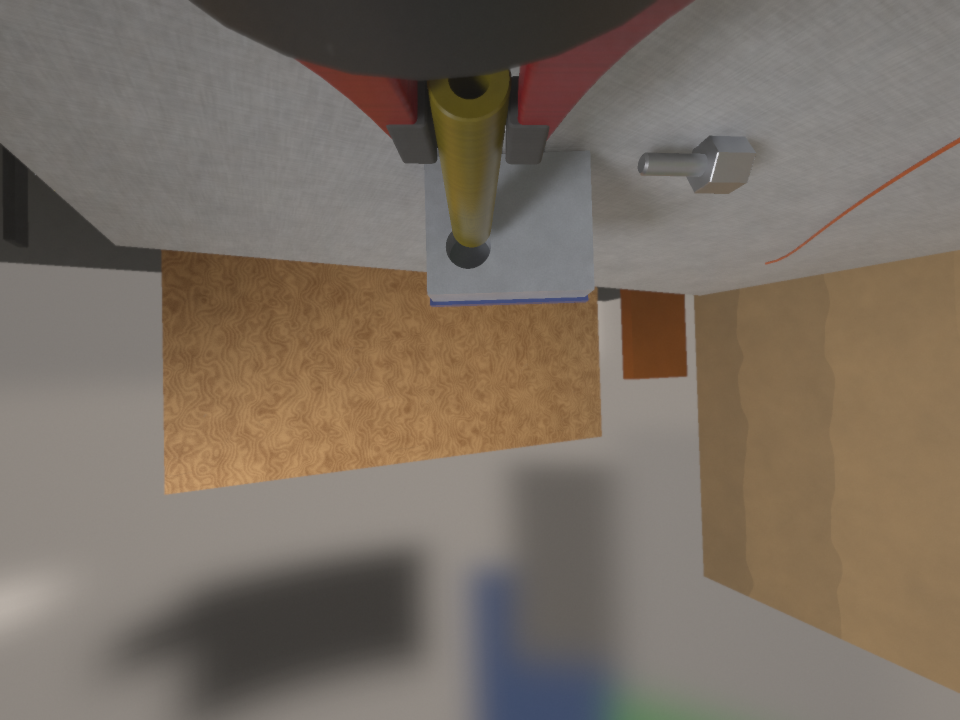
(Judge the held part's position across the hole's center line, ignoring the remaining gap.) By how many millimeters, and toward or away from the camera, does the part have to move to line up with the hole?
4.9 mm toward the camera.
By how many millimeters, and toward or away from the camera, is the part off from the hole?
4.9 mm away from the camera.
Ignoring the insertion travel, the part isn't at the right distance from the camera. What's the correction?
Bring it closer to the camera.
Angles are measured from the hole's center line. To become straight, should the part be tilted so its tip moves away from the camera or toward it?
It should be tilted so its tip moves toward the camera.
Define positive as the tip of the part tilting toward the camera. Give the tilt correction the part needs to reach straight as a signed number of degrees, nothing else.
2.0
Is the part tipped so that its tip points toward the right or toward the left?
Its tip points toward the left.
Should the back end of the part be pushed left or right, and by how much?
Left, 2.2°
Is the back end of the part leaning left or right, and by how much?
Right, 2.2°
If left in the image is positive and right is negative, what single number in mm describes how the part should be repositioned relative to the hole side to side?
+3.0 mm
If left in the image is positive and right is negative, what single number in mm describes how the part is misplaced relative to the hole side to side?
-3.0 mm
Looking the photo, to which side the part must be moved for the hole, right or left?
Left
